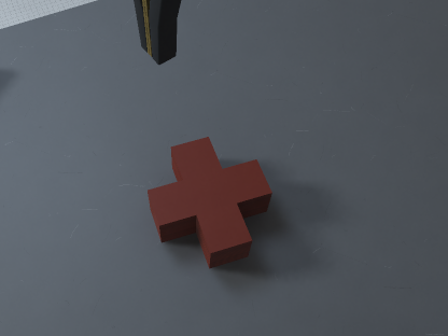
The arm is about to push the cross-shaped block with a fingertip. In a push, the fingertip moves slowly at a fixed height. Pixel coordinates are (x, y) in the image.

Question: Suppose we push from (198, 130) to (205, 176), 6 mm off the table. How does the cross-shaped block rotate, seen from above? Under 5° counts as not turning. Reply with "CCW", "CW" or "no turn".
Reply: no turn

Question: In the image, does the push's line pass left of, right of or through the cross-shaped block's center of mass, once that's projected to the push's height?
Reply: Through it

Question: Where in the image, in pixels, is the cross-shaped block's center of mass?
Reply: (208, 201)

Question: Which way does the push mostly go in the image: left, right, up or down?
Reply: down
